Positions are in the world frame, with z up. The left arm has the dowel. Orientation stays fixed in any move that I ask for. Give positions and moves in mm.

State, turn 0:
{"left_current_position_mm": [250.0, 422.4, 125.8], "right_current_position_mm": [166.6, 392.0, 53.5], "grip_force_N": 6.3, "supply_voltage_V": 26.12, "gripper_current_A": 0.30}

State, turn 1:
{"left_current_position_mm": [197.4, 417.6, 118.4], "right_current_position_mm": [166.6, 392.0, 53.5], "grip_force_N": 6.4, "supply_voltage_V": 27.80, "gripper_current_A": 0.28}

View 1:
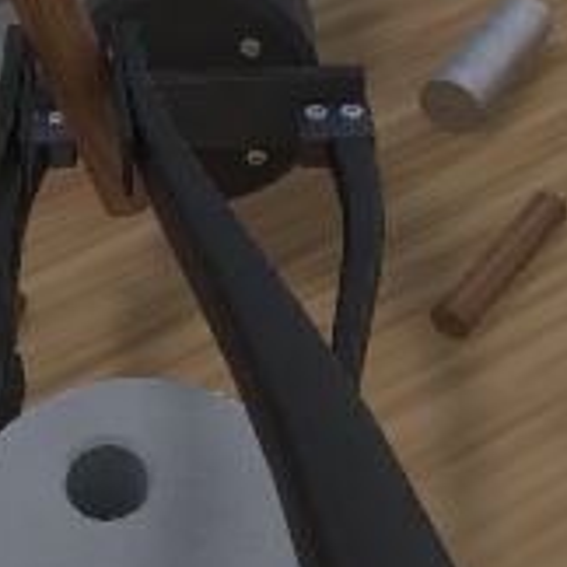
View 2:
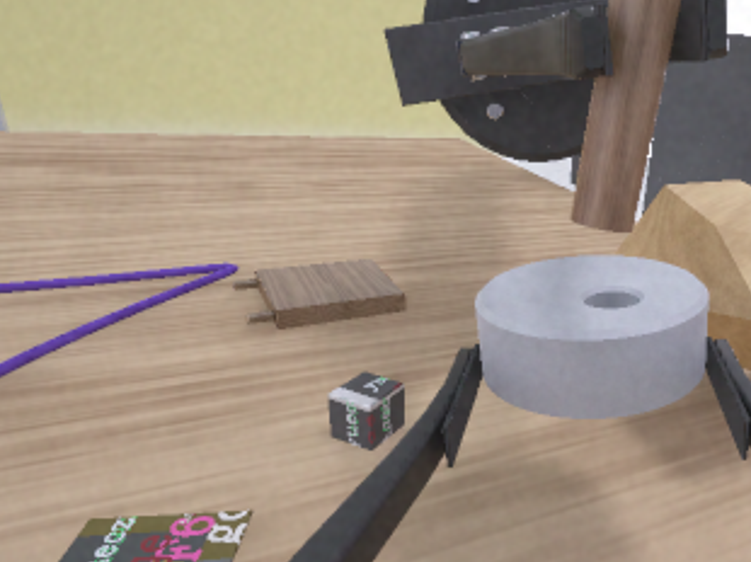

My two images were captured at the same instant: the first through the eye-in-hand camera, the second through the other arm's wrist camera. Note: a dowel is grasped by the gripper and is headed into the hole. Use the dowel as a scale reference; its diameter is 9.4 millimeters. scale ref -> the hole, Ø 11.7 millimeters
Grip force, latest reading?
6.4 N
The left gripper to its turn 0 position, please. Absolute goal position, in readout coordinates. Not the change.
[250.0, 422.4, 125.8]
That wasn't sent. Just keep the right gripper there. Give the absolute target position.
[166.6, 392.0, 53.5]
